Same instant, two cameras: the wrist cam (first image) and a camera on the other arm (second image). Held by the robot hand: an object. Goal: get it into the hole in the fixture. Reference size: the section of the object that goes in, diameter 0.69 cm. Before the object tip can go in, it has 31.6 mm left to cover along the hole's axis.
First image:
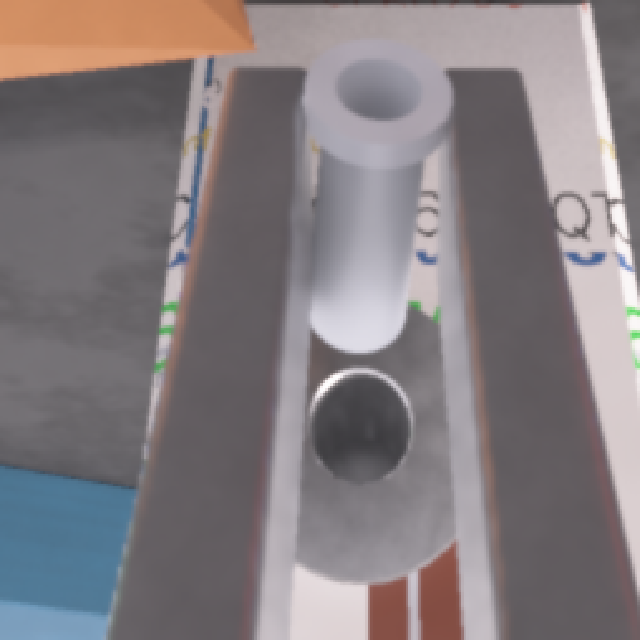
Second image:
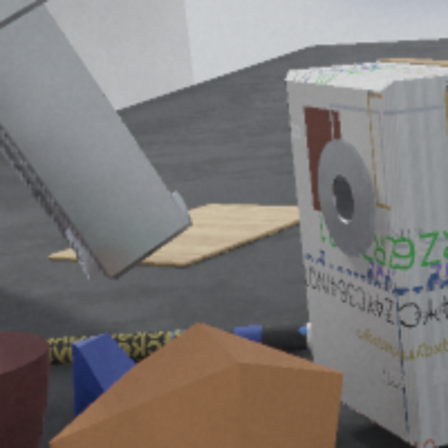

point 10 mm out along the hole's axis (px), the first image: (359, 382)
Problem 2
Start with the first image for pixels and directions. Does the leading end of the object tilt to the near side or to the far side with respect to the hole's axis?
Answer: near side
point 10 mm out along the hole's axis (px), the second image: (295, 206)
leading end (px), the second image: (183, 209)
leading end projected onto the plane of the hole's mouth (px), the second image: (341, 184)
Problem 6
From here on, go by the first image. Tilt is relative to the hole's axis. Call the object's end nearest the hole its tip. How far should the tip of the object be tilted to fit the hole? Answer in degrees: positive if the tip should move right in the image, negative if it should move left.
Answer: +5°
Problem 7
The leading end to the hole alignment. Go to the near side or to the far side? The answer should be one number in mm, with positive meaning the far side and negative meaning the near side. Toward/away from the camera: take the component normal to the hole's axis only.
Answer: 3
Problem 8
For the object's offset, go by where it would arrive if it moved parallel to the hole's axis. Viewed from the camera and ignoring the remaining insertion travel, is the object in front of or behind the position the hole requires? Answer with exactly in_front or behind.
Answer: in_front
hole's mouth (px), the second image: (343, 198)
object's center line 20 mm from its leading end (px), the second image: (78, 254)
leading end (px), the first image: (356, 308)
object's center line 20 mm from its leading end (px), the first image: (378, 90)
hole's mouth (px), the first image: (360, 425)
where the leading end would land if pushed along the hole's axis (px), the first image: (360, 461)
